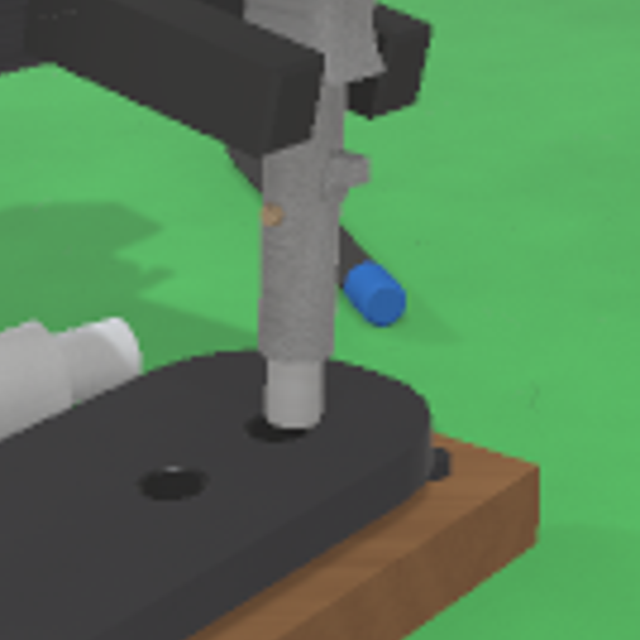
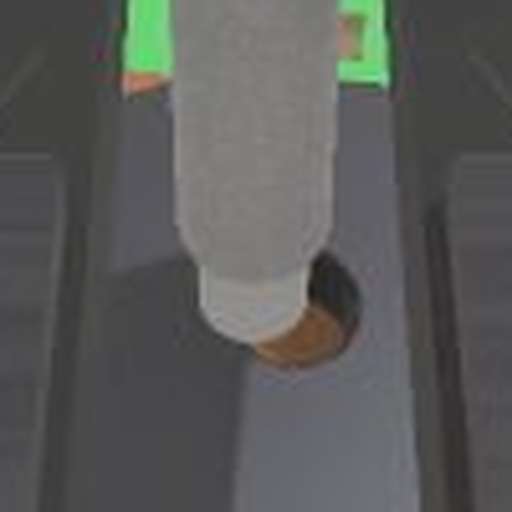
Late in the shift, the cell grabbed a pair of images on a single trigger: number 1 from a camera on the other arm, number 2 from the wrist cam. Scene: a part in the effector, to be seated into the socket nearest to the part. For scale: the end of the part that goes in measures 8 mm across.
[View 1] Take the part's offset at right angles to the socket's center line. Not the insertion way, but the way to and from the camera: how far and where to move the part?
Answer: 2 mm closer to the camera
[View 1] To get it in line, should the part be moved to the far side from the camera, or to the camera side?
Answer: To the camera side, 2 mm.
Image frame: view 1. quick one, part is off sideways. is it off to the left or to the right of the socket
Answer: to the right
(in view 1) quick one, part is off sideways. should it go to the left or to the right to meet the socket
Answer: to the left
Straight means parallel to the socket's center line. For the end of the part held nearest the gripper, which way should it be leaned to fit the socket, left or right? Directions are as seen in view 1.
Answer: left
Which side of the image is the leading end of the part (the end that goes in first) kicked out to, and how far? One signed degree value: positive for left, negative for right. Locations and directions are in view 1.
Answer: 4°
